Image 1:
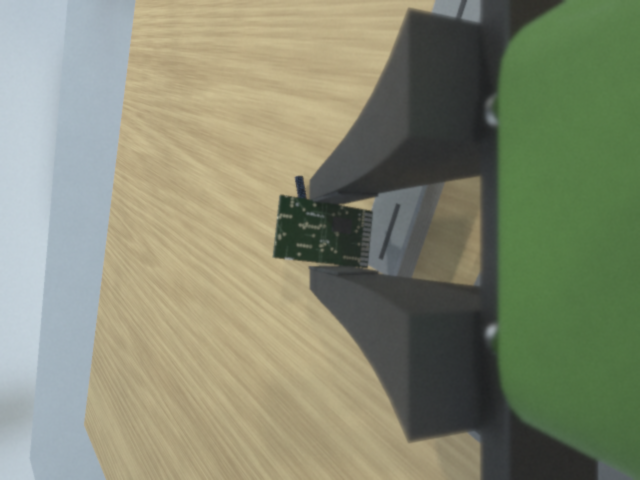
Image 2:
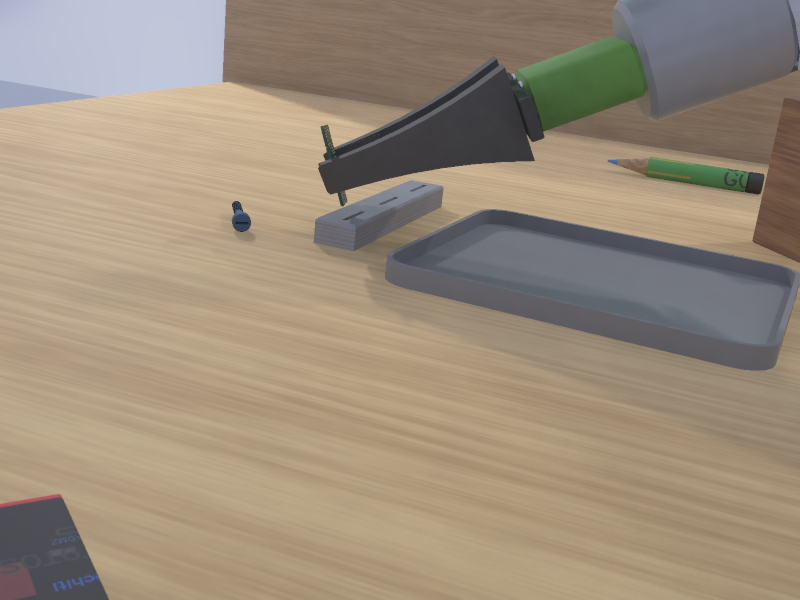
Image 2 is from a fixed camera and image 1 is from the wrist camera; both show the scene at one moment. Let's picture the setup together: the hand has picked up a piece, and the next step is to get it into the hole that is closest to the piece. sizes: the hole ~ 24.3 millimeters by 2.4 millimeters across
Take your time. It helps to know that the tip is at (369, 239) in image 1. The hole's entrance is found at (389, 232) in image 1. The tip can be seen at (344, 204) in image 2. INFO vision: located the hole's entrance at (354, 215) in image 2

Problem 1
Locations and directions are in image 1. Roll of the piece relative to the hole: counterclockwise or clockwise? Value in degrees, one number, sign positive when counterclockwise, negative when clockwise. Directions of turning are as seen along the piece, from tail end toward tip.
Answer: 21
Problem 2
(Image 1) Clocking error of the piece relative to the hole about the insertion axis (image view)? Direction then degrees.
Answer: CCW 21 deg
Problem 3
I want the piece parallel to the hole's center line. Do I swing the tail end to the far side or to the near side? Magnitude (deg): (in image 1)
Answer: Near side, 20 degrees
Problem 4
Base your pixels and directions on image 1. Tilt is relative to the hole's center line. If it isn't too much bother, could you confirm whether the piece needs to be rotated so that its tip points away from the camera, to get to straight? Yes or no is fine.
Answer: Yes
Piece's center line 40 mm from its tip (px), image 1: (276, 226)
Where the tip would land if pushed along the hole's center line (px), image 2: (343, 215)
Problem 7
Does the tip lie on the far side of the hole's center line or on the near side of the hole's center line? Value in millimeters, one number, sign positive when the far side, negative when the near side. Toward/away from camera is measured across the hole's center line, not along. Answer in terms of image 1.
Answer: 5.3
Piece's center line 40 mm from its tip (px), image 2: (324, 125)
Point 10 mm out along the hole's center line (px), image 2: (355, 196)
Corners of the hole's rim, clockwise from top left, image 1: (396, 202), (400, 204), (382, 260), (378, 258)
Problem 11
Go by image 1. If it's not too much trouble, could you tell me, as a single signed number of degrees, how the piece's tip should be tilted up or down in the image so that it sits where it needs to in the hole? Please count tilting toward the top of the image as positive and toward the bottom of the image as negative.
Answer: +7°
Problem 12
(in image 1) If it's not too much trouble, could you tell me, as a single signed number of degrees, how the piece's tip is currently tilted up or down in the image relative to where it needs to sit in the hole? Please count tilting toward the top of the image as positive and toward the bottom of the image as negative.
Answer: -7°
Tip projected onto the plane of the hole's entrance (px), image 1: (378, 239)
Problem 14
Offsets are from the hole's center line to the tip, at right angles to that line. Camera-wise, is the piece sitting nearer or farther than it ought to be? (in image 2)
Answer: nearer
